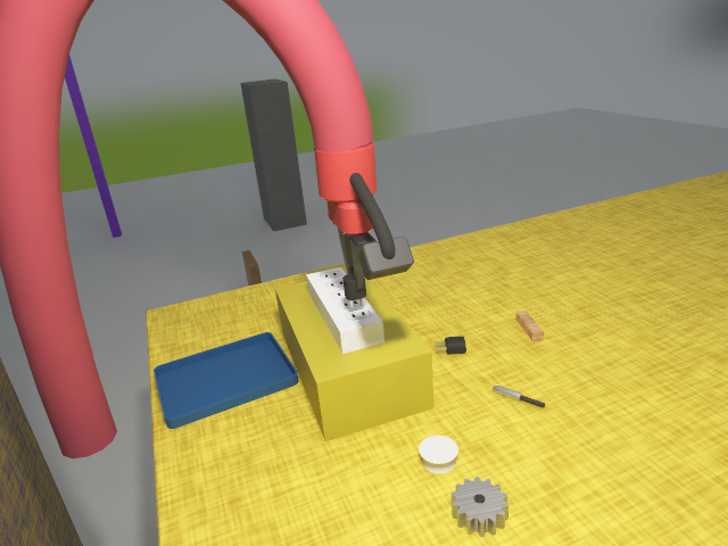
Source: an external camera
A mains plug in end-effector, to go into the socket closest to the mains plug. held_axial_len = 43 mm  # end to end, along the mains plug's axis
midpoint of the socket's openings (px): (358, 314)
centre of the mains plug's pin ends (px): (357, 307)
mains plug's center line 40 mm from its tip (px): (353, 278)
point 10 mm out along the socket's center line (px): (357, 307)
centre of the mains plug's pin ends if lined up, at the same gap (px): (357, 308)
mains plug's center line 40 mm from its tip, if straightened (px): (354, 278)
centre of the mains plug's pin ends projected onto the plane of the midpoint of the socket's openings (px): (358, 314)

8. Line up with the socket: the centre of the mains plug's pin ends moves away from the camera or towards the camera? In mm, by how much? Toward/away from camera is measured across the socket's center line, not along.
Unclear from this view: somewhere between 9.0 mm towards and 3.0 mm away. I'd look again from closer, or from another side.

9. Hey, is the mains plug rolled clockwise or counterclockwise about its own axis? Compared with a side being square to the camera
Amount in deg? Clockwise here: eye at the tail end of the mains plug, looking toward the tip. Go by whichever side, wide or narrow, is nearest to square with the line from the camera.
Unclear from this view: somewhere between 14° clockwise and 32° counterclockwise. I'd look again from closer, or from another side.

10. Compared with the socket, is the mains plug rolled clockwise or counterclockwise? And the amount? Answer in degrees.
Unclear from this view: probably between 21° clockwise and 25° counterclockwise. A closer look or another angle would help.
